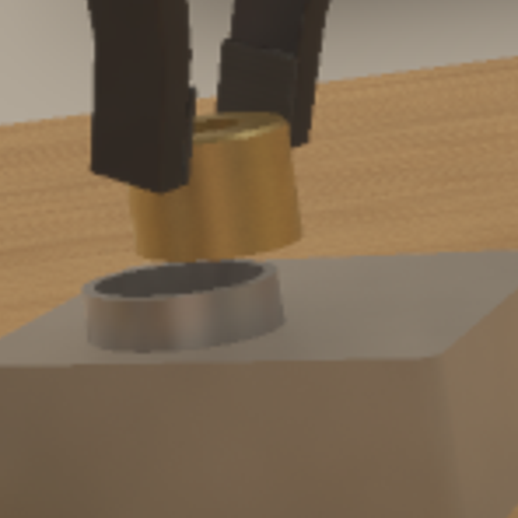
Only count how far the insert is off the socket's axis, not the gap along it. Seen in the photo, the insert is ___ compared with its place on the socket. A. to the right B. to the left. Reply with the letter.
A

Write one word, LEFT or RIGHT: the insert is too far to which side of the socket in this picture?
RIGHT
